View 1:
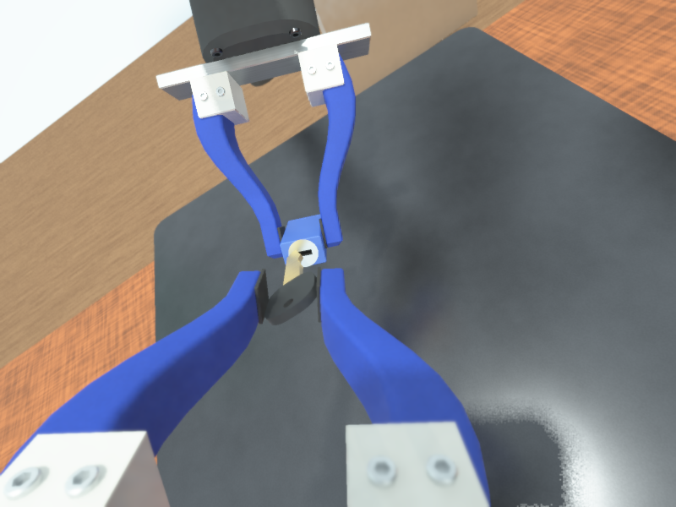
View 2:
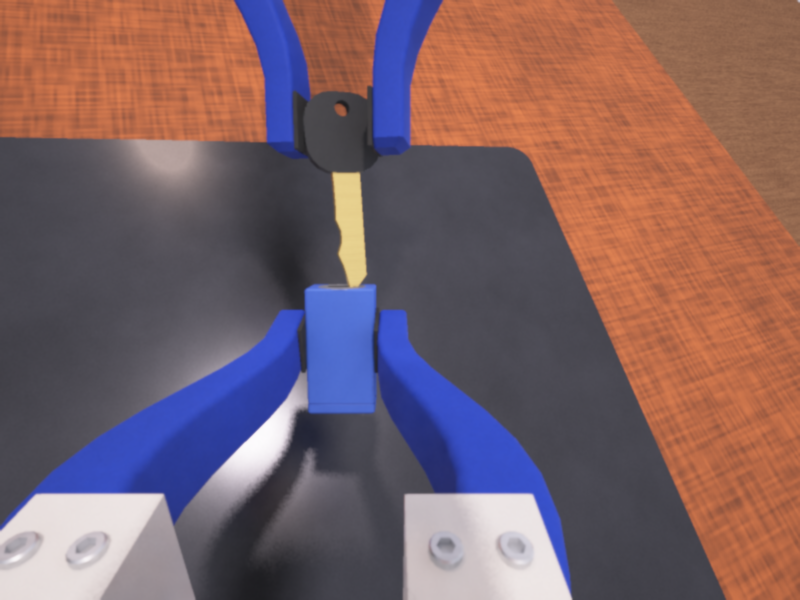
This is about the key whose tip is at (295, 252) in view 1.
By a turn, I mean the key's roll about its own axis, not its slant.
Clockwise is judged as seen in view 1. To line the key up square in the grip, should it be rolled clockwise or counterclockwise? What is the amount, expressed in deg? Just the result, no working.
31.7 deg clockwise
